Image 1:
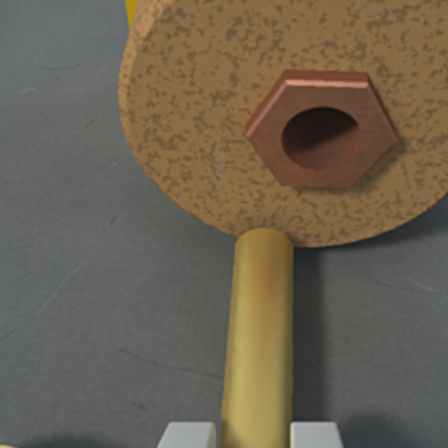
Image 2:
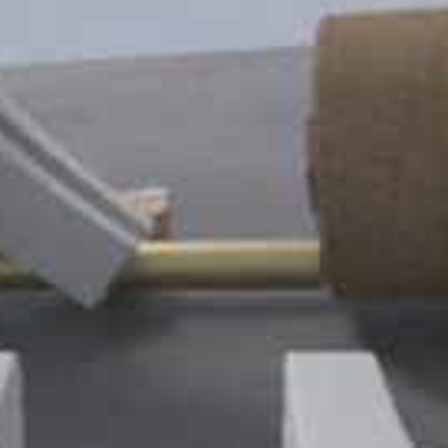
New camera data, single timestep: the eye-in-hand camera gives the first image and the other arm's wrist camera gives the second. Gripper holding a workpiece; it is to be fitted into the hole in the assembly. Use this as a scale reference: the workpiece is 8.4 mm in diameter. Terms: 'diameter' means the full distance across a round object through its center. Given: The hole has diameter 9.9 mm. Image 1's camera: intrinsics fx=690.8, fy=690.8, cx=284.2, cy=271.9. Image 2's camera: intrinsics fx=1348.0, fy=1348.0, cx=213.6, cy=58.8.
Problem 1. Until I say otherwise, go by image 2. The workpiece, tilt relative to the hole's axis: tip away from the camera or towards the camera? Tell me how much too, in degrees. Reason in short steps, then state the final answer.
Tip at [321, 264]
50 mm back along its center line: [41, 266]
If it were straight, that would be at [40, 270]
The difference has a component of 0.6 px away from the camera
At about 1.74 px/mm, that's 0.6 / 1.74 = 0.3 mm
Its back end leans asin(0.3 / 50) = 0° that way
Answer: 0 deg
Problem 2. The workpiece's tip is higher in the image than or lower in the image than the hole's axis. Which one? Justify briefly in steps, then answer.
Tip at [321, 264], hole at [311, 159]
Gap along the axis ≈ 0.2 mm
Pushed straight in, it lands at [323, 264]
Its miss has a component of 105.5 px down in the image
Scale that way ≈ 6.01 px/mm
Offset = 105.5 / 6.01 = 17.6 mm
Answer: Lower
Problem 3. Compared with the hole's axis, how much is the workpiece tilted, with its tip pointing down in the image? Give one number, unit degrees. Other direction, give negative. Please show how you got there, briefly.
Tip at [321, 264]
50 mm back along its center line: [41, 266]
If it were straight, that would be at [40, 270]
The difference has a component of 3.9 px up in the image
At about 5.69 px/mm, that's 3.9 / 5.69 = 0.7 mm
Its back end leans asin(0.7 / 50) = 1° that way, so its tip points down in the image
Answer: 1
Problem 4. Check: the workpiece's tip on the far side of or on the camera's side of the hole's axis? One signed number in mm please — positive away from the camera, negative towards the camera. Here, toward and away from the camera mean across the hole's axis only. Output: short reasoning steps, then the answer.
Image 2: tip at [321, 264], hole at [311, 159]
Image 1: tip at [264, 248], hole at [321, 139]
Let g be the gap along the axis, d the offset away from image 2's camera, and s the offset downward in image 2
s ≈ 17.6 mm
In image 2 it looks -1.0 mm out along the axis: 0.99 g - 0.11 d = -1.0
In image 1 it looks -9.0 mm across the axis (right is positive): -0.99 d + 0.15 s = -9.0
Solving: g = 0.3 mm, d = 11.8 mm
Answer: 11.8
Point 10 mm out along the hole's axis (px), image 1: [324, 196]
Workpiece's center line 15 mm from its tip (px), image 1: [260, 333]
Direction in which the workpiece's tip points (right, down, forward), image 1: [0.01, -0.76, 0.65]
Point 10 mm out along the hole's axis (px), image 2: [251, 161]
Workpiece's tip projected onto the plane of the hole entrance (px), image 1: [264, 247]
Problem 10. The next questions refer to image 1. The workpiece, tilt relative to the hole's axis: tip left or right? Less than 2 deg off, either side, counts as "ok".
ok
